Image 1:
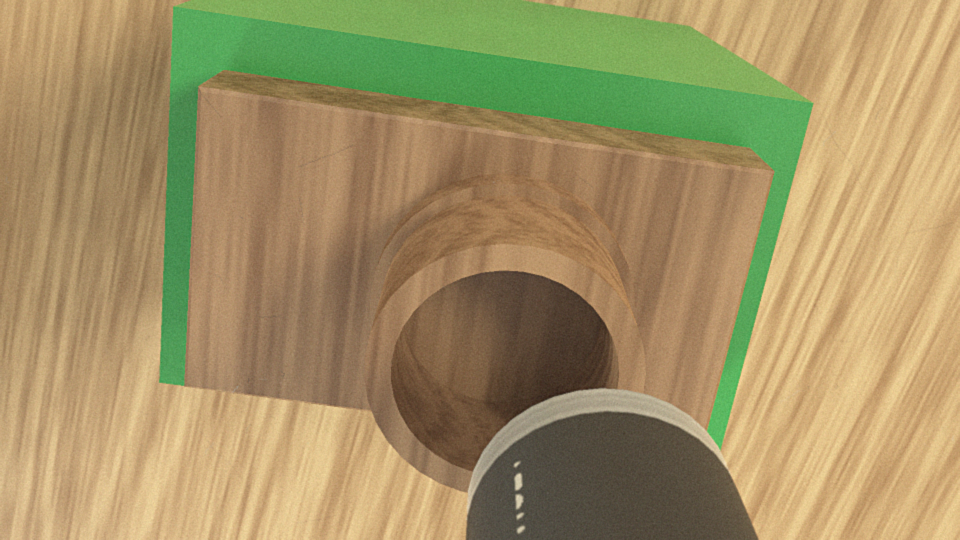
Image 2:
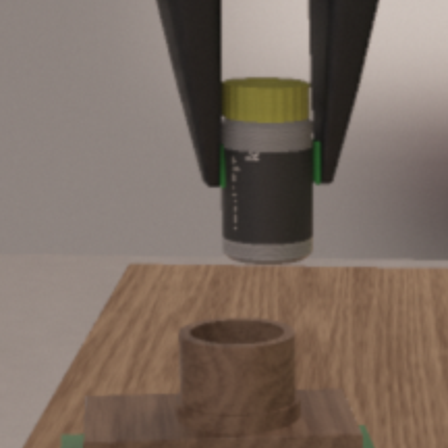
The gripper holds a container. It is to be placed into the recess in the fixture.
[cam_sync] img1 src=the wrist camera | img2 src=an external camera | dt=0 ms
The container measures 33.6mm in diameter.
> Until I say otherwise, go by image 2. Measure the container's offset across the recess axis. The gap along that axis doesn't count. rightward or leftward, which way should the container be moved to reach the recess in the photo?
leftward
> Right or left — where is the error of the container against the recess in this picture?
Right
